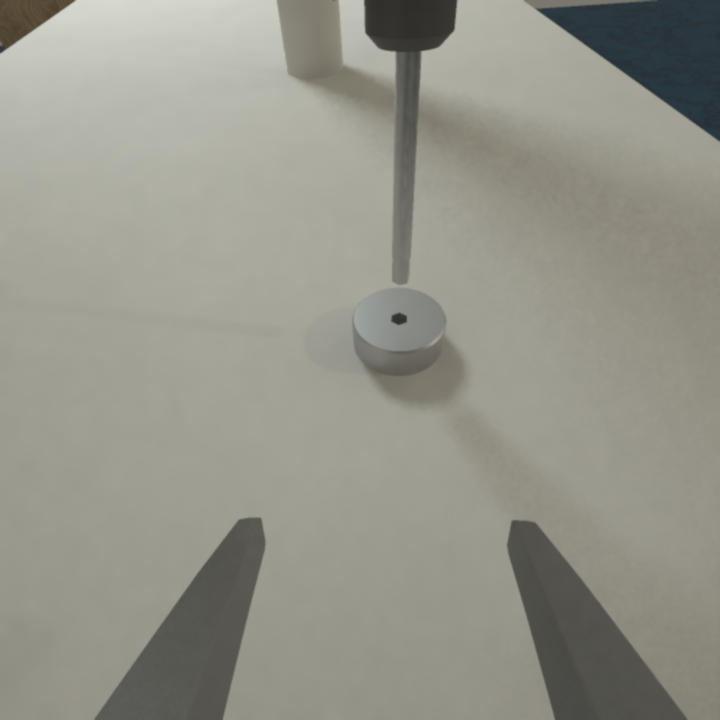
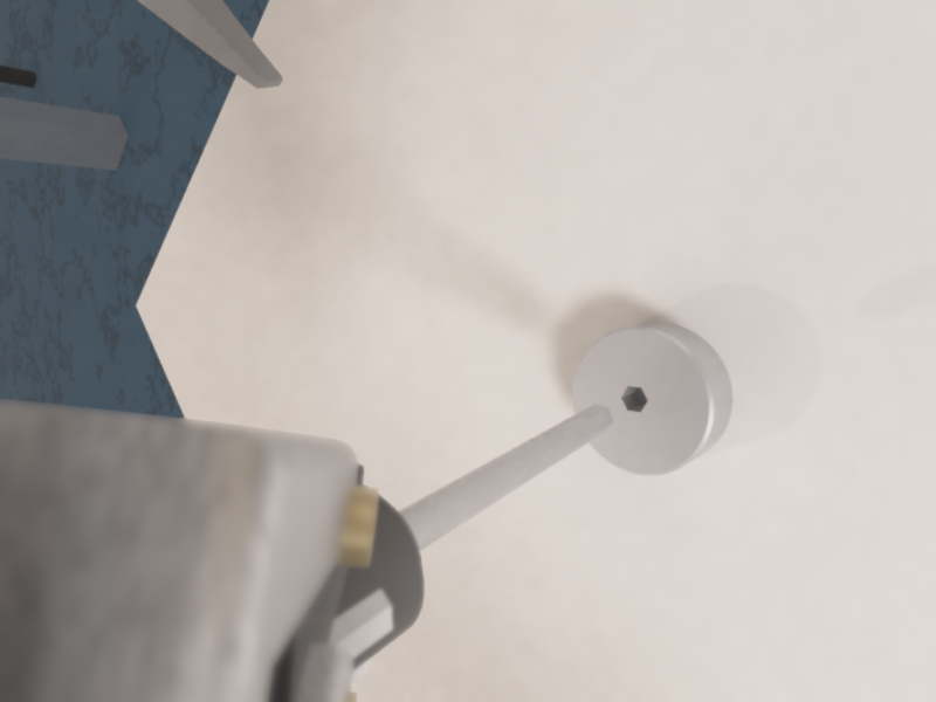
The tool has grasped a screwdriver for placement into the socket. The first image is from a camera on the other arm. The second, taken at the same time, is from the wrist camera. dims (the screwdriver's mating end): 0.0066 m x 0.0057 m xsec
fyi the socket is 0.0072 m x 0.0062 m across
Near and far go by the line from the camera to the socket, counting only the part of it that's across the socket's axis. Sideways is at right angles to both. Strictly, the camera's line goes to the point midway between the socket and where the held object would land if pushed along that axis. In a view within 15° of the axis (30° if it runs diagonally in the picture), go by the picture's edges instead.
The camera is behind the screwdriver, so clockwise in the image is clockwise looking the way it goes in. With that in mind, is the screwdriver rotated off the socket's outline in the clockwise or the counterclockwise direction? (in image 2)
It's rotated off in the clockwise direction.

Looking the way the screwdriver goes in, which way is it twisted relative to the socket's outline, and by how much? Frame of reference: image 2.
Clockwise, 11°

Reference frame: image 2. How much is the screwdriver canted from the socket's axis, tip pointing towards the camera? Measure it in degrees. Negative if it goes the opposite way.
-1

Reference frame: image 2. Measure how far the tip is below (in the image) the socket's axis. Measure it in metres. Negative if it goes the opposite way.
0.0011

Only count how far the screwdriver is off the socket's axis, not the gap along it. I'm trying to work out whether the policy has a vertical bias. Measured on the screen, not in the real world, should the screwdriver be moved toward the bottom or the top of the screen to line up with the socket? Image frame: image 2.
Top

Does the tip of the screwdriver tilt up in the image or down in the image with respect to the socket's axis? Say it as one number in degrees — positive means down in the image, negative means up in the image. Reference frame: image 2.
-5

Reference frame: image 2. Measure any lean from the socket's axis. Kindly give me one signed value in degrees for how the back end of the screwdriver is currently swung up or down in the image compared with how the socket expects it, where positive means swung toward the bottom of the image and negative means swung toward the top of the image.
+5°
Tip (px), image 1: (400, 280)
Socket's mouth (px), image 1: (399, 318)
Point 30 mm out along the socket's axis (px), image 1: (401, 256)
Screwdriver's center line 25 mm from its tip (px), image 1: (402, 216)
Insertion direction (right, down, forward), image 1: [0.04, 0.64, 0.77]
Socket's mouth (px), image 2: (634, 399)
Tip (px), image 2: (601, 416)
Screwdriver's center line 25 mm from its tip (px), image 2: (544, 450)
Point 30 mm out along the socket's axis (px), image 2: (571, 422)
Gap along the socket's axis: 0.0182 m
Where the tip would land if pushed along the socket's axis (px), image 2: (636, 403)
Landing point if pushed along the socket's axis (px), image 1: (399, 316)

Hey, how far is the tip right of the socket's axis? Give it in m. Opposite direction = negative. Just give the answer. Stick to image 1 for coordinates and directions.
-0.0001
